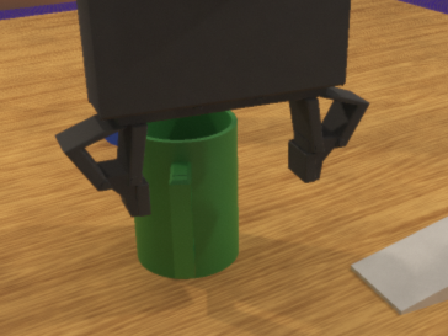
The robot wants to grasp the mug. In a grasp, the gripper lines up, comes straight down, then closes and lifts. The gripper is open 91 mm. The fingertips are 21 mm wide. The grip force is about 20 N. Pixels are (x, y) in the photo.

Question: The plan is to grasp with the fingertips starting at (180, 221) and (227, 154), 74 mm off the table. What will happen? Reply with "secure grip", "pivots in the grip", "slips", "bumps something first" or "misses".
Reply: bumps something first
